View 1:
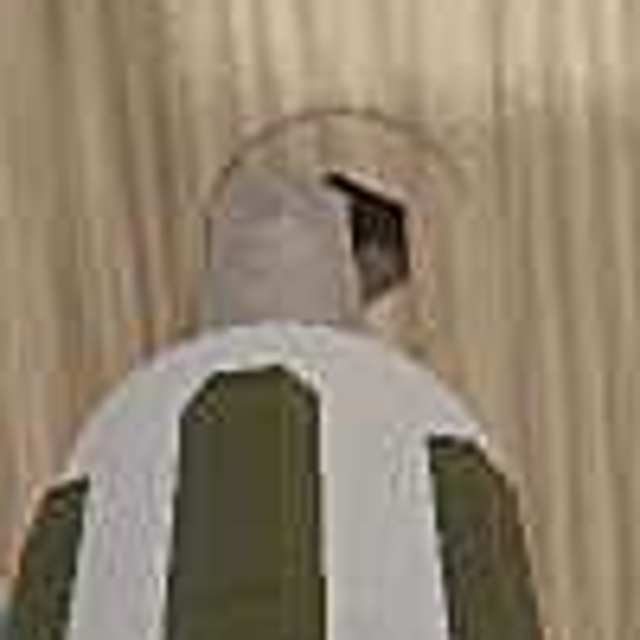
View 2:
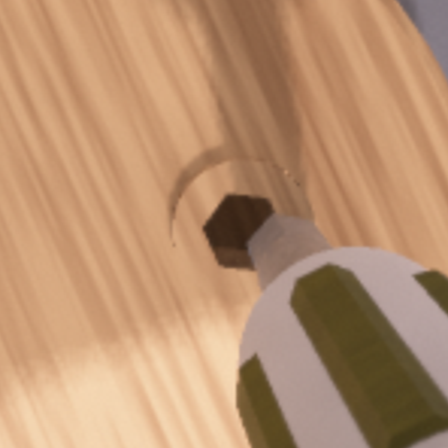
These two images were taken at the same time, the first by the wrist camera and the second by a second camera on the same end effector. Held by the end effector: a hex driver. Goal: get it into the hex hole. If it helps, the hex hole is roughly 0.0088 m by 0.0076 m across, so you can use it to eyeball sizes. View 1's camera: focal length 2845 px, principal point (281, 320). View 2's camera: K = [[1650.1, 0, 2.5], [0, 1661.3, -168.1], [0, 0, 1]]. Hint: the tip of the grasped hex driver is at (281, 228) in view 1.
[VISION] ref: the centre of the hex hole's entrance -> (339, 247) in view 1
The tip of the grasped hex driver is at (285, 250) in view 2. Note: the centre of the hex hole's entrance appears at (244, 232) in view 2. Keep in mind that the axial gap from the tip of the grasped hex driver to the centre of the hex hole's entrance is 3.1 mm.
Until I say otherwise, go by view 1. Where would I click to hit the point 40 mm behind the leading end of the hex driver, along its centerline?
(281, 555)

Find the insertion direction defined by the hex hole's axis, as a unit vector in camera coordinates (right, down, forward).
[-0.01, -0.39, 0.92]

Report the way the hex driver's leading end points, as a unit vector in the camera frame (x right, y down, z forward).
[0.00, -0.36, 0.93]

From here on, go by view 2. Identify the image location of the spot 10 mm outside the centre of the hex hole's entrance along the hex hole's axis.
(255, 254)

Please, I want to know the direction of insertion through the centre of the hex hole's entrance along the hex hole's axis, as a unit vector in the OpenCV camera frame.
[0.04, 0.03, 1.00]

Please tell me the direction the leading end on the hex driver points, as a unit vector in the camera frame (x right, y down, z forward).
[0.02, 0.01, 1.00]

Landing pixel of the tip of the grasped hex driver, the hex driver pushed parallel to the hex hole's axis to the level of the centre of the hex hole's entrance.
(281, 243)

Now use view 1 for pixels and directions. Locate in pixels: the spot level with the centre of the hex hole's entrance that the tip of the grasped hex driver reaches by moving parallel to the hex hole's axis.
(280, 208)

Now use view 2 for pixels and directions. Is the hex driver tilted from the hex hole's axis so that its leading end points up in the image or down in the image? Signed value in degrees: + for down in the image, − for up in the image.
-1

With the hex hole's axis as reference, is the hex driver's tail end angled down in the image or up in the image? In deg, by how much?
Down, 1°

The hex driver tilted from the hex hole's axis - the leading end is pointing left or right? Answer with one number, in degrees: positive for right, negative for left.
-1

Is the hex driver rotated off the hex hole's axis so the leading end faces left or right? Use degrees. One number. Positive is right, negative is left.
-1

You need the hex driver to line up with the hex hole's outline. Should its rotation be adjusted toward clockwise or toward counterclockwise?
It should be adjusted toward counterclockwise.

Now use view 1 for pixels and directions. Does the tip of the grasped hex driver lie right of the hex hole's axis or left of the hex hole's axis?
Left

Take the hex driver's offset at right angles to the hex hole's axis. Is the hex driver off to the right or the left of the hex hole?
It's off to the left.
